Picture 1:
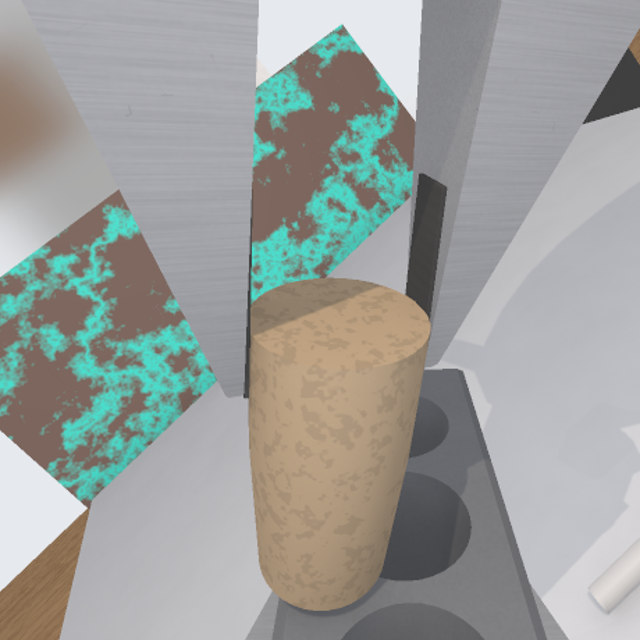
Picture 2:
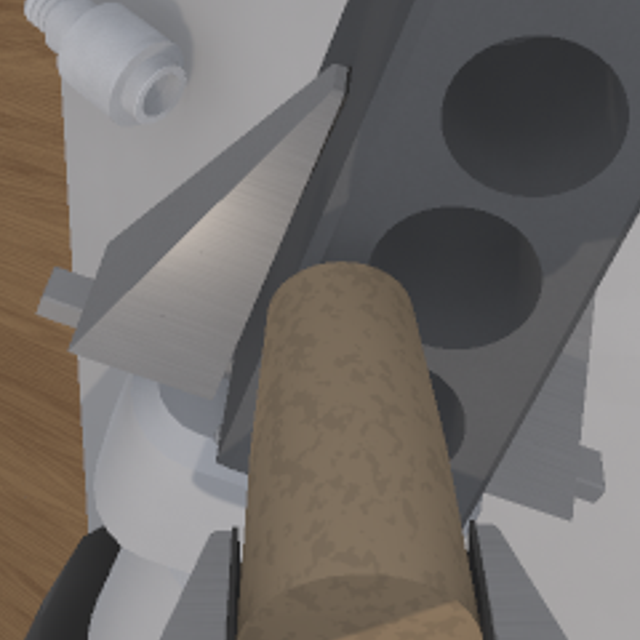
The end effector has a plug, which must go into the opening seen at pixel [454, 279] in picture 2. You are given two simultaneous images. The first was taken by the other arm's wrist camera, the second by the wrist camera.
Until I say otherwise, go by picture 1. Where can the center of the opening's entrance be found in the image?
(402, 519)
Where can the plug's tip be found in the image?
(322, 547)
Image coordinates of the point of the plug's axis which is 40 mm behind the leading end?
(337, 345)
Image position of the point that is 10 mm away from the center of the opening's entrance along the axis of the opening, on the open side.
(402, 475)
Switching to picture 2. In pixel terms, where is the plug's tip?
(340, 317)
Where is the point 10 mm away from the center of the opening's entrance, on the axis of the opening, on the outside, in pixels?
(458, 330)
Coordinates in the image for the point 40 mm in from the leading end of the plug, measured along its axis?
(356, 605)
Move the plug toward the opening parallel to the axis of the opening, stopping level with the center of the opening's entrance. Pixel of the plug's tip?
(341, 297)
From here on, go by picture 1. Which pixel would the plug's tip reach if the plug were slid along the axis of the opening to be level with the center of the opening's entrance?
(323, 566)
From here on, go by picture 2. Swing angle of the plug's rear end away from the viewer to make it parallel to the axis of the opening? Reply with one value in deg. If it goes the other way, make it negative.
-5
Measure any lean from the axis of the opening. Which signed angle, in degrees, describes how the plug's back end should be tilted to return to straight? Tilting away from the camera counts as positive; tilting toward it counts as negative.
-5°
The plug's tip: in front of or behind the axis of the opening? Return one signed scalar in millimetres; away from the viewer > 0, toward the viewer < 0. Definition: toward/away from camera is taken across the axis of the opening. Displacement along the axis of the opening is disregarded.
3.6
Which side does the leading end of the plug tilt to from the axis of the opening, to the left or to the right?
Left
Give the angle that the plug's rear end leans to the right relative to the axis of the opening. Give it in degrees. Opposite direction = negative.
5
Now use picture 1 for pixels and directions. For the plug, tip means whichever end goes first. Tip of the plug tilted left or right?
Left
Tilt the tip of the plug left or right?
Right
